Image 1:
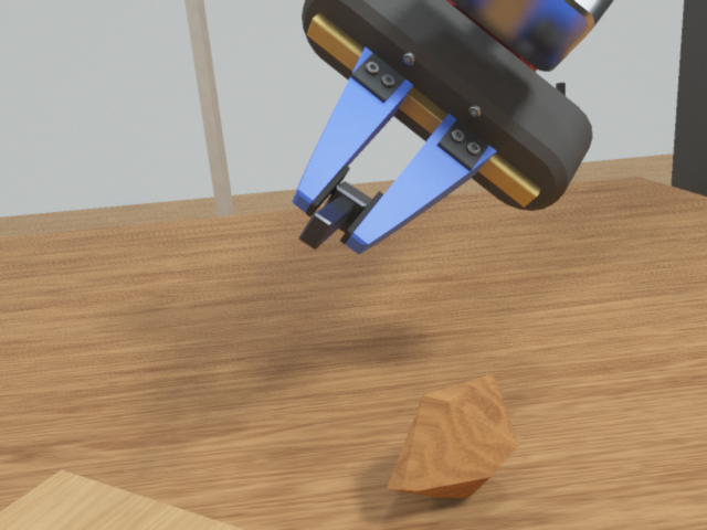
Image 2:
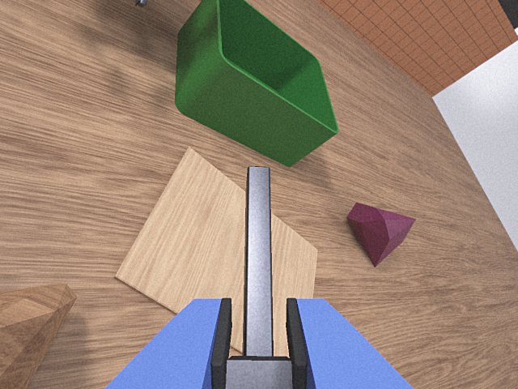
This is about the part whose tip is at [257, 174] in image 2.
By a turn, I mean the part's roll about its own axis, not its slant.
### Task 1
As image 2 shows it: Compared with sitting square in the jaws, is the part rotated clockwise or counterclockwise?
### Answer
clockwise

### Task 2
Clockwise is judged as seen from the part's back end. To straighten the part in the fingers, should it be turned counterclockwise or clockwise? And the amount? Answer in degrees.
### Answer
5° counterclockwise
